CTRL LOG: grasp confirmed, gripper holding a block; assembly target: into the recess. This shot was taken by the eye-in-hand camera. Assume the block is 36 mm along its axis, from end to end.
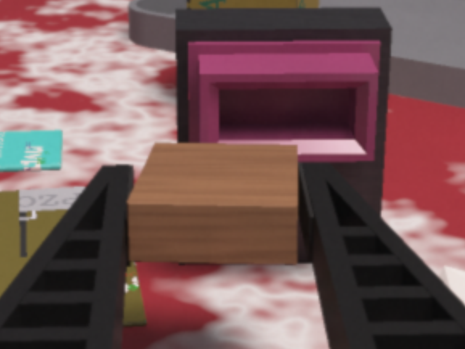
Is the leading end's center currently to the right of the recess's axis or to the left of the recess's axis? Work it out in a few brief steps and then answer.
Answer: Leading end at [226, 168], recess at [288, 118]
Gap along the axis ≈ 20.7 mm
Pushed straight in, it lands at [221, 126]
Its miss has a component of 66.8 px left
Scale that way ≈ 5.38 px/mm
Offset = 66.8 / 5.38 = 12.4 mm
Answer: Left

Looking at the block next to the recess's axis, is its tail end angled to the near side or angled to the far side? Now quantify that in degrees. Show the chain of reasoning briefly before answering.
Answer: If it were straight, the block would be seen about 23° from end-on
It's seen about 15° from end-on
Its tail end leans 23 - 15 = 8° to the near side, so its leading end points to the far side
Answer: 8° to the near side

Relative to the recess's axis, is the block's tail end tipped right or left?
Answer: Left

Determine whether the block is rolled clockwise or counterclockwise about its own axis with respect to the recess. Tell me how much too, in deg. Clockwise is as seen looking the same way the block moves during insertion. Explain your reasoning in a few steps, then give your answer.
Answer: Across its leading end, its midline runs from [155, 167] to [297, 170]
Matched to the recess, that would run from [155, 167] to [297, 170]
So it's rolled about 0°
Answer: 0°

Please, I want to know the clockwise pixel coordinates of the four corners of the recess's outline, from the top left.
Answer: [219, 92], [358, 91], [355, 143], [219, 144]

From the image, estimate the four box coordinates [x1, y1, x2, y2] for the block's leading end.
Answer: [154, 142, 297, 195]

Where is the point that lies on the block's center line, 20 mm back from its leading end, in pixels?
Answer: [218, 202]

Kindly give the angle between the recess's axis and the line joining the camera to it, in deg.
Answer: 21

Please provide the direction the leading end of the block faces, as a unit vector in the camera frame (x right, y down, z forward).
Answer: [0.07, -0.27, 0.96]

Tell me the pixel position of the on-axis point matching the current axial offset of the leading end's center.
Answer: [298, 160]

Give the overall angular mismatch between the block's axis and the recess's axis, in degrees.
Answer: 9
